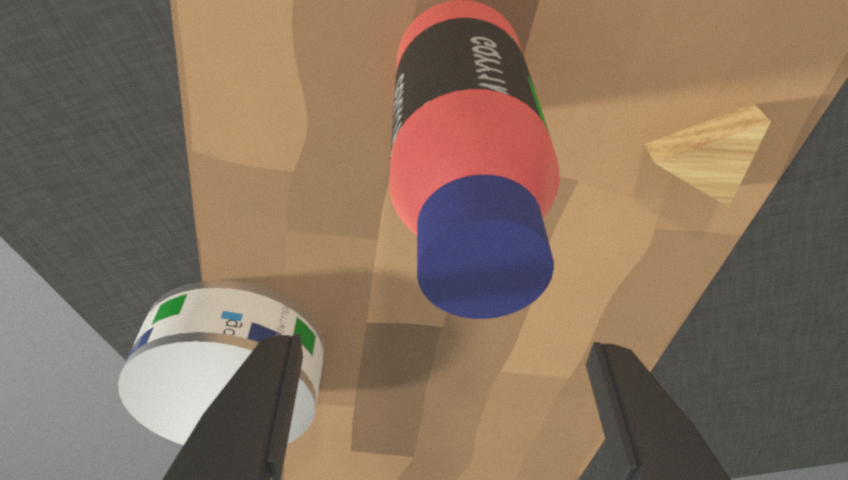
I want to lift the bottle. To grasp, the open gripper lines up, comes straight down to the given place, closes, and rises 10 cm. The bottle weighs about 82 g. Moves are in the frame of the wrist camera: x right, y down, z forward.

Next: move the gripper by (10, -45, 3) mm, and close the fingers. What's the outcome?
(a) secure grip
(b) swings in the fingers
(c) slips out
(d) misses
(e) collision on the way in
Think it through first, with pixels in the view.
Open fingertips: (351, 123) and (631, 134)
Their height above the table: 81 mm
Way in: clear.
Between the pads: nothing. They close 3 mm to the side of it.
Answer: d

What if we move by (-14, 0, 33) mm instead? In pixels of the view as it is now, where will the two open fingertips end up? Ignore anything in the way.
(272, 322) and (498, 328)

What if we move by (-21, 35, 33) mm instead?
(245, 458) and (470, 462)
